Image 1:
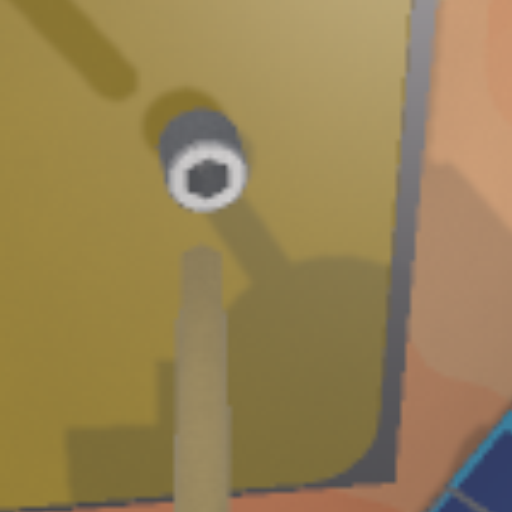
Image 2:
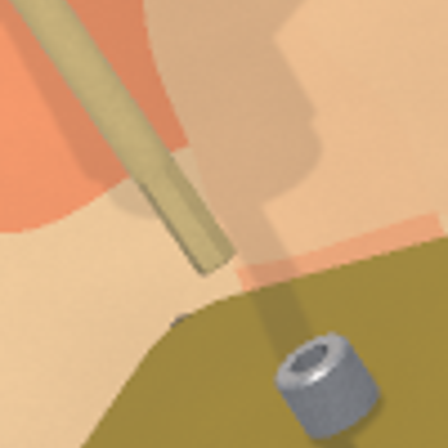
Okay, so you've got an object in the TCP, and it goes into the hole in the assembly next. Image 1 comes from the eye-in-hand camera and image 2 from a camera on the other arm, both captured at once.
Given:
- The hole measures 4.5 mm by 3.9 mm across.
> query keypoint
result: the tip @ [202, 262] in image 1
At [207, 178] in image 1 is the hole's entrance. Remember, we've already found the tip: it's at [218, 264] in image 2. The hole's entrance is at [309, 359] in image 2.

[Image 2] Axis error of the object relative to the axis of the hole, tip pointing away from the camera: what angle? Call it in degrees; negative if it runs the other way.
-11
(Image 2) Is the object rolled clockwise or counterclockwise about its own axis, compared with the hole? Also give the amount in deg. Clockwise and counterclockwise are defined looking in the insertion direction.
Unclear from this view: somewhere between 9° clockwise and 21° counterclockwise. I'd look again from closer, or from another side.
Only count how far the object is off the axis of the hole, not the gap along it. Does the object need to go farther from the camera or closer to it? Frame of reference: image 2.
Closer to the camera, by 0.8 mm.
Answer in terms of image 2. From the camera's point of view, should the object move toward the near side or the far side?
Toward the near side.
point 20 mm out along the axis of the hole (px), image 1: [241, 308]
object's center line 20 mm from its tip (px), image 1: [201, 381]
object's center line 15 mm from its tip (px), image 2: [122, 124]
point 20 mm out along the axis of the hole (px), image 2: [193, 180]
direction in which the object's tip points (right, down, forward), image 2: [0.55, 0.83, 0.08]
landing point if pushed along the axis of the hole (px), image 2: [287, 369]
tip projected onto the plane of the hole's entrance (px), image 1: [183, 187]
